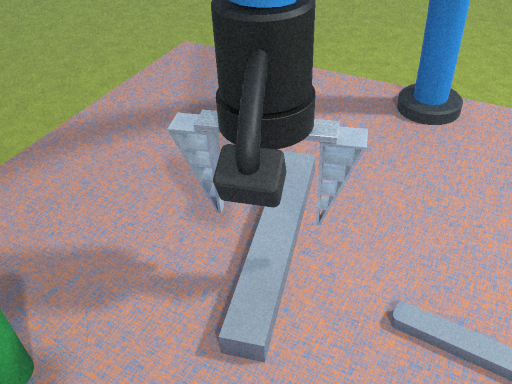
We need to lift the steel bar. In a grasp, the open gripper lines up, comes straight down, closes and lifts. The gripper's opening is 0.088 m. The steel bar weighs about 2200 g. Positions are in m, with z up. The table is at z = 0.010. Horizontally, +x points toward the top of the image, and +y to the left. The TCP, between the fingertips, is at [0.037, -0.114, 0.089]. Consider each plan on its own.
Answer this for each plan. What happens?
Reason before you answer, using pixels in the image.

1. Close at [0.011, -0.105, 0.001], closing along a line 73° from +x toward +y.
Open fingertips: [220, 288] and [305, 307]
Their height above the table: -0.009 m
Way in: a finger hits the table at [214, 285].
Answer: A finger hits the table on the way in.

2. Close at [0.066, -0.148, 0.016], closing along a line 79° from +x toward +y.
Open fingertips: [261, 240] and [343, 250]
Their height above the table: 0.006 m
Way in: a finger hits the steel bar at [258, 224].
Answer: A finger hits the steel bar on the way in.
